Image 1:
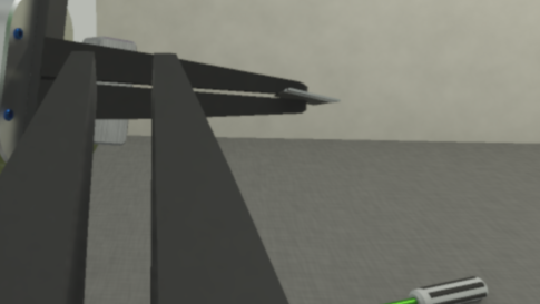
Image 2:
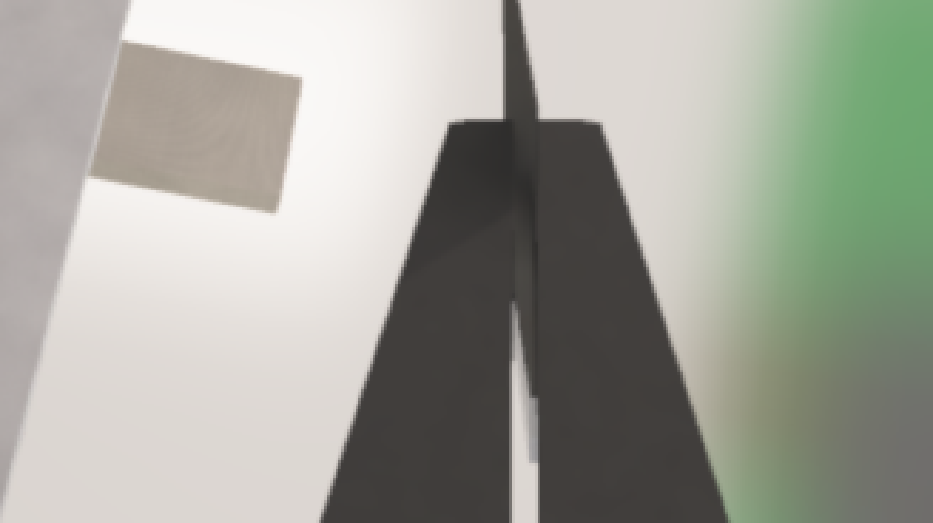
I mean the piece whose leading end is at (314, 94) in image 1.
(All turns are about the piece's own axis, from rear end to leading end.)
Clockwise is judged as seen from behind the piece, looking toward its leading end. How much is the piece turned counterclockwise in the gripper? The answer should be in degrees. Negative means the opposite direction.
8
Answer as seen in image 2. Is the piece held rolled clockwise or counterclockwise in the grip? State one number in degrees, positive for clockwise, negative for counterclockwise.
-8
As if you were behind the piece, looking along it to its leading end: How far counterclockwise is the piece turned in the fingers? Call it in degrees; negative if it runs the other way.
8
